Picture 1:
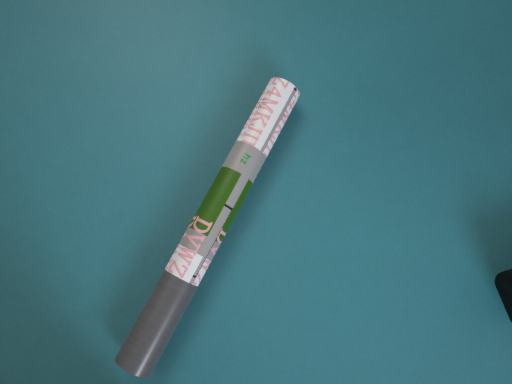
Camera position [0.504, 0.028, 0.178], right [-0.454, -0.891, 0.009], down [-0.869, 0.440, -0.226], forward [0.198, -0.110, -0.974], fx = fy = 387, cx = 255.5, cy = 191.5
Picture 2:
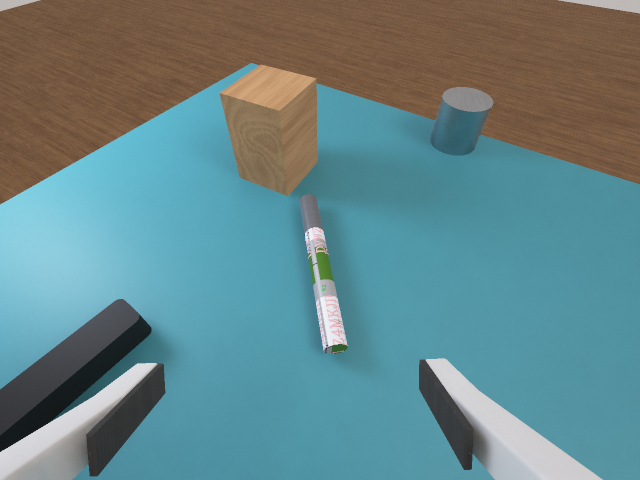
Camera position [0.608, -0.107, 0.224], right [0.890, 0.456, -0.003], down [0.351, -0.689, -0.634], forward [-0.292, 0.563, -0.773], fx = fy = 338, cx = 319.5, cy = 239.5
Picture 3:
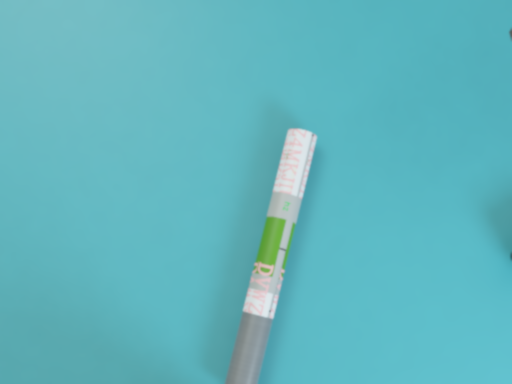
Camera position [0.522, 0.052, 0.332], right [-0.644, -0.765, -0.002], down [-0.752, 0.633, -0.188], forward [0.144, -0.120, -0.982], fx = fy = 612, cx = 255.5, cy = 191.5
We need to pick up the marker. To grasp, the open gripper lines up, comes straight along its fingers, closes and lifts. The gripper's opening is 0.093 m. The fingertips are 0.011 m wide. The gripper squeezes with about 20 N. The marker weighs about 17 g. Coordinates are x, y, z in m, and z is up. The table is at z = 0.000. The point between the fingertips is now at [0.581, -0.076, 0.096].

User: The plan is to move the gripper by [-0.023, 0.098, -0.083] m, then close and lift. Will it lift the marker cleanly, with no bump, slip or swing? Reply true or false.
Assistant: true

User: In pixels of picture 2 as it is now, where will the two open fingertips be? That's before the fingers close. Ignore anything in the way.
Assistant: [276, 276] and [402, 275]

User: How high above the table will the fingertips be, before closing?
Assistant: 0.013 m

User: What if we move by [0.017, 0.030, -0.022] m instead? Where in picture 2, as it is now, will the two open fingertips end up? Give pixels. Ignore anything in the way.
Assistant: [258, 349] and [463, 346]

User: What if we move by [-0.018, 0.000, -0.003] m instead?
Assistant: [133, 359] and [372, 355]

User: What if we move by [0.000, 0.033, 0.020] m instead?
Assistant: [208, 280] and [455, 277]

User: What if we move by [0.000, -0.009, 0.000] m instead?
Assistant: [145, 402] and [410, 398]

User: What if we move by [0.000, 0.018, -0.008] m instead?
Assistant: [202, 345] and [426, 341]

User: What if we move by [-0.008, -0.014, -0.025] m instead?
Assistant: [147, 421] and [376, 417]

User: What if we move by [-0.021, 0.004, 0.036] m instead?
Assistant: [82, 296] and [383, 292]
